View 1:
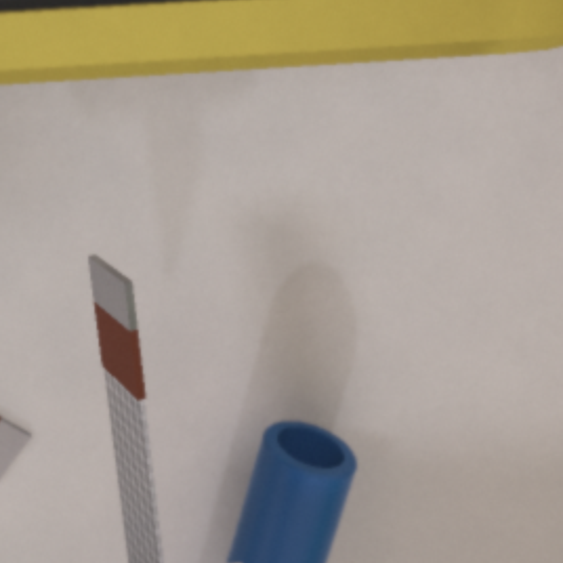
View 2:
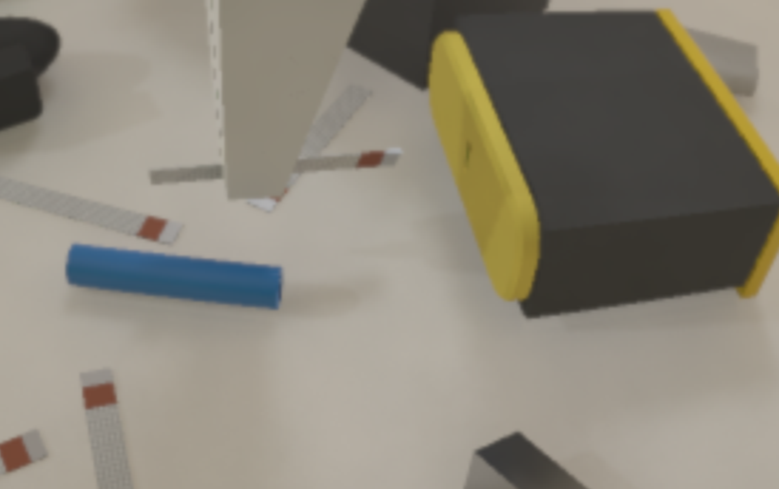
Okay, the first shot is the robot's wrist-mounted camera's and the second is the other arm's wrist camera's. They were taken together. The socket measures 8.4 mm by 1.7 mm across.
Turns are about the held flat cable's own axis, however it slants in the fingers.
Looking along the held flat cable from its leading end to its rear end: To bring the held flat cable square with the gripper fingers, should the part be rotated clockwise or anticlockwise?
clockwise

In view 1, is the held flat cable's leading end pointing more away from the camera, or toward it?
toward

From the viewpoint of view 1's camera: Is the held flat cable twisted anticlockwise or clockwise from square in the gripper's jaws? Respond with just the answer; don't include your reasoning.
anticlockwise

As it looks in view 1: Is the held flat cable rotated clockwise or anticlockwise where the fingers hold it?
anticlockwise
